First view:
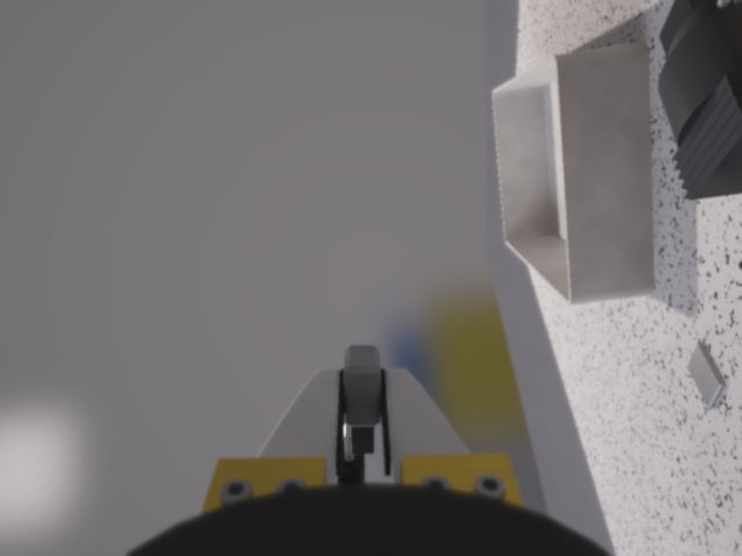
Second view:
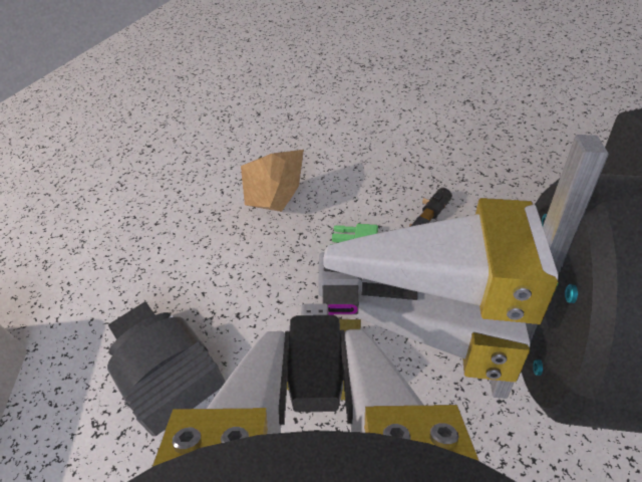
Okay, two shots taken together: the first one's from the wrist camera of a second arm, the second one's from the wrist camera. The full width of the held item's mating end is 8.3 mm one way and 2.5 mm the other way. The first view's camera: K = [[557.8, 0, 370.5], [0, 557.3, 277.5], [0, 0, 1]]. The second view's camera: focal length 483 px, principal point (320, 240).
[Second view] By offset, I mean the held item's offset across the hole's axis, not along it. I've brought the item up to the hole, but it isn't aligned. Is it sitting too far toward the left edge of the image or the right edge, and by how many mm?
The left edge, 8.2 mm
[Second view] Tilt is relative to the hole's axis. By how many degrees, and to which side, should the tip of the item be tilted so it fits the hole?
2° to the right
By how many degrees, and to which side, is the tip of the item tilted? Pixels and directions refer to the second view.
2° to the left
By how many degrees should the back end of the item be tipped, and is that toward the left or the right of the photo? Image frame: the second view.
2°, toward the left.
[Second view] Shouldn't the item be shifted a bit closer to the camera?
No
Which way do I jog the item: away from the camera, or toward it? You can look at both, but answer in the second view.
away
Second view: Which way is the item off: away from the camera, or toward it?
toward
